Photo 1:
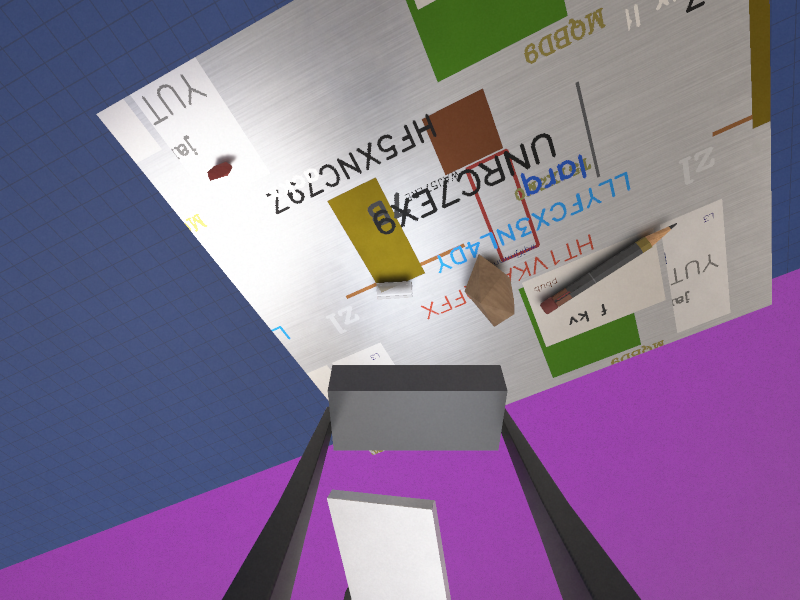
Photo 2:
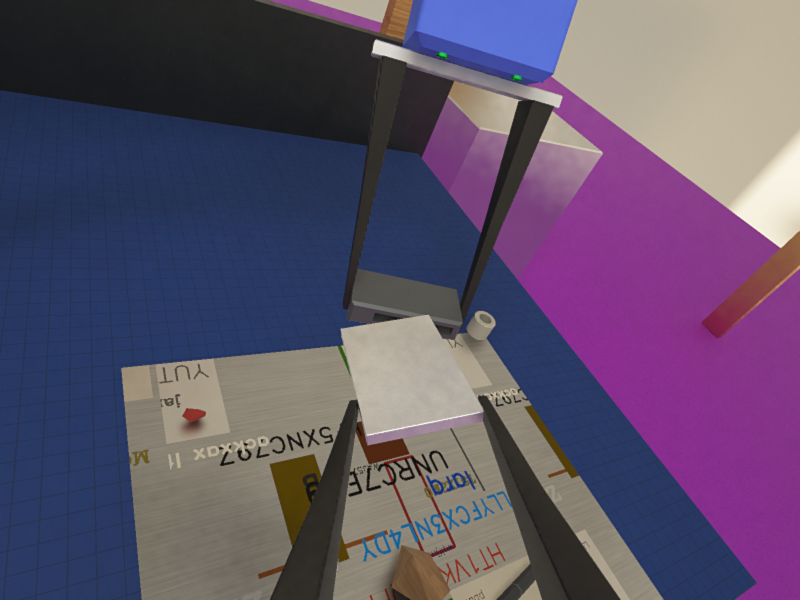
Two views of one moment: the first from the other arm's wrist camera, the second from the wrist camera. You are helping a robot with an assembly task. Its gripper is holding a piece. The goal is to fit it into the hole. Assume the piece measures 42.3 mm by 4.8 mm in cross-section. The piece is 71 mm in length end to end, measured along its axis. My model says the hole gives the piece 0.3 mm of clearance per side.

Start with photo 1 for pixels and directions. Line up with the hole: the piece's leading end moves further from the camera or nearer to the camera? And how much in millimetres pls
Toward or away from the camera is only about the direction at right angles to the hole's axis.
further, 11.8 mm
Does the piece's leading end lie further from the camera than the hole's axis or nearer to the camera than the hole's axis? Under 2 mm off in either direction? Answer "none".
nearer
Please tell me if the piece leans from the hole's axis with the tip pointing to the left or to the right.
left
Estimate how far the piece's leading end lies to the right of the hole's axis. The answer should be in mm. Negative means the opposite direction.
-17.9
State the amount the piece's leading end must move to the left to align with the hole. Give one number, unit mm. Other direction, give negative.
-17.9
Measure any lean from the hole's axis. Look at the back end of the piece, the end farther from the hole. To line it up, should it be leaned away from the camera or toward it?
Away
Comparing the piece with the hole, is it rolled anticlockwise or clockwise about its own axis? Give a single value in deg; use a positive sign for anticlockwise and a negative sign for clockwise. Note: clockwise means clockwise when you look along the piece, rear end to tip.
+17
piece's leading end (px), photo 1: [379, 498]
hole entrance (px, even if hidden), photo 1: [427, 439]
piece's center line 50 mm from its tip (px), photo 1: [399, 597]
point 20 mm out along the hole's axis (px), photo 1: [425, 474]
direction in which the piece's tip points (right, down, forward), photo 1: [-0.15, -0.94, -0.31]
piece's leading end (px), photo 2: [385, 325]
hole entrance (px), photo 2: [413, 324]
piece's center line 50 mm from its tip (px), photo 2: [411, 391]
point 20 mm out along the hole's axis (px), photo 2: [415, 351]
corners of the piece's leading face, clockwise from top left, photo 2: [340, 328], [428, 314], [428, 323], [341, 337]
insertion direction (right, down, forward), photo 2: [-0.02, -0.62, 0.78]
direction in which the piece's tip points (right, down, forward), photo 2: [-0.23, -0.46, 0.86]
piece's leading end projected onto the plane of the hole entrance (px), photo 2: [385, 300]
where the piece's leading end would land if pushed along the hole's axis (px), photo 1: [378, 464]
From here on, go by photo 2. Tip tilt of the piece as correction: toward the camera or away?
As correction, the tip should be tilted 10° toward the camera.
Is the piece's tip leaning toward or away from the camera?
It's leaning away from the camera.
